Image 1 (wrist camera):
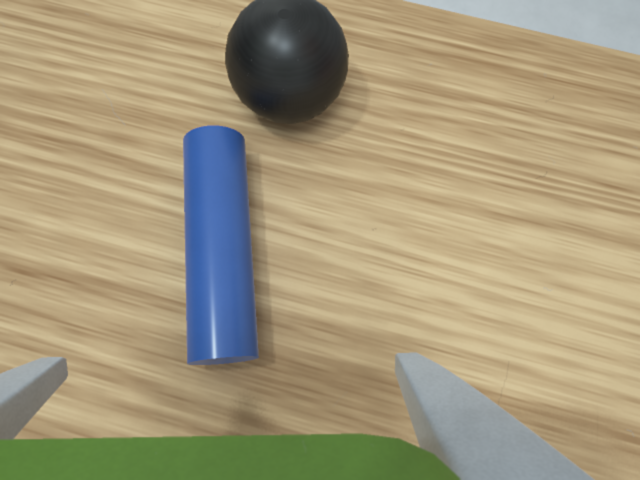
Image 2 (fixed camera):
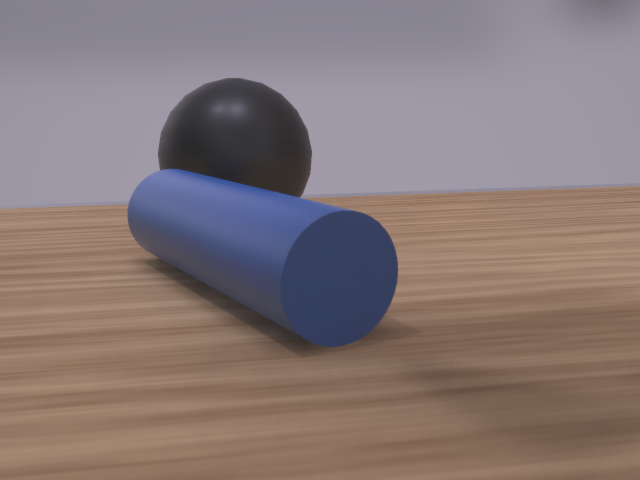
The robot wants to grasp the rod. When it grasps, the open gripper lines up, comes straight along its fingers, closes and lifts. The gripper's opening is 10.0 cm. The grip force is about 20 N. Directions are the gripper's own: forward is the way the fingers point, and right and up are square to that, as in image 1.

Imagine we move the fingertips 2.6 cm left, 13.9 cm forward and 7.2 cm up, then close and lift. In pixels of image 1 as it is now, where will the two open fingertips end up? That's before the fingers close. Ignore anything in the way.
(126, 131) and (307, 131)

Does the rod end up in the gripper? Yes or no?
No

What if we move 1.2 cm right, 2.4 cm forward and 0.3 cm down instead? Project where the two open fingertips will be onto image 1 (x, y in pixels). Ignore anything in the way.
(135, 343) and (416, 340)
